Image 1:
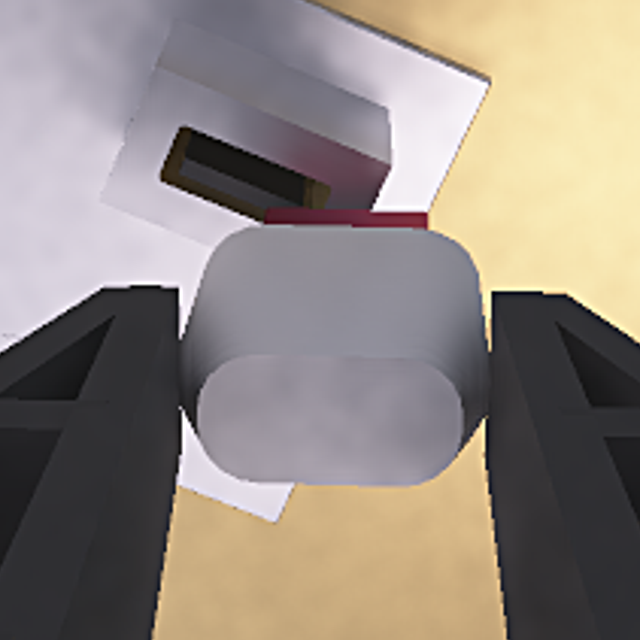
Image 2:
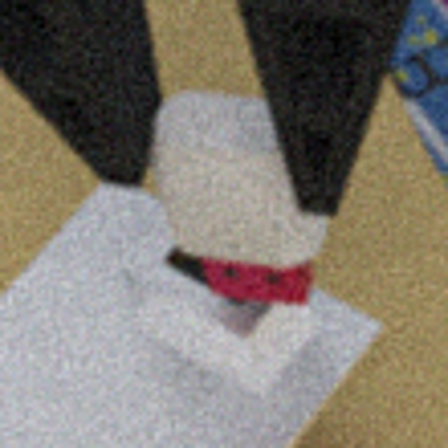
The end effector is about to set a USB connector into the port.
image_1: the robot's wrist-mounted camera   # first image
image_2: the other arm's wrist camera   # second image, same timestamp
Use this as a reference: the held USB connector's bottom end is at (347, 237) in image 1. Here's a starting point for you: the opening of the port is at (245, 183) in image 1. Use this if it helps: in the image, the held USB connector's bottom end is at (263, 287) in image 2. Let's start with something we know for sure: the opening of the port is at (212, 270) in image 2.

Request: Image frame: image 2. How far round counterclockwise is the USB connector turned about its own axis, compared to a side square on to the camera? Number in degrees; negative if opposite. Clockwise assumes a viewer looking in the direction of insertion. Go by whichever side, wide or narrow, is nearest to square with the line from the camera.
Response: -26
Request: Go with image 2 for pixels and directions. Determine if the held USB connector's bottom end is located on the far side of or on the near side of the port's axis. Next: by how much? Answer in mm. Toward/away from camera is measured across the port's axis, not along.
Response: 6 mm to the near side
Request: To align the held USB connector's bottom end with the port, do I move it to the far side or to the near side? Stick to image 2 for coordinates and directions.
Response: far side
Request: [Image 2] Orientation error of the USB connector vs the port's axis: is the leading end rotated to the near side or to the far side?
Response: near side
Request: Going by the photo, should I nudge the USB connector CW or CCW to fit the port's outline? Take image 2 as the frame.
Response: Nudge it 23° CW.
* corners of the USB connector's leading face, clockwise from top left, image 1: (266, 206), (429, 210), (427, 268), (265, 264)
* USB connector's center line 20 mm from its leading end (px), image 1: (337, 337)
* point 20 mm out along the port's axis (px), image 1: (225, 287)
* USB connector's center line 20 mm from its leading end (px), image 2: (239, 190)
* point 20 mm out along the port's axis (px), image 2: (187, 180)
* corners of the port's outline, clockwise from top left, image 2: (184, 233), (264, 278), (240, 307), (160, 261)
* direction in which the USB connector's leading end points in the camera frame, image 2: [0.02, 0.58, 0.81]
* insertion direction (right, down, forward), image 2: [0.00, 0.54, 0.84]
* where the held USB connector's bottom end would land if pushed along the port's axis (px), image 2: (266, 299)
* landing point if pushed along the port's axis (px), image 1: (347, 223)
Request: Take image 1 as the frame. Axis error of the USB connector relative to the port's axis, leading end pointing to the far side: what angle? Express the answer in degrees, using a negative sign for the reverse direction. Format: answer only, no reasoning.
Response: 3
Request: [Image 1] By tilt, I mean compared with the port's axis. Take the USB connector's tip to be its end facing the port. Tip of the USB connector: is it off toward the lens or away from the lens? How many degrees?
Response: Away from the lens, 3°
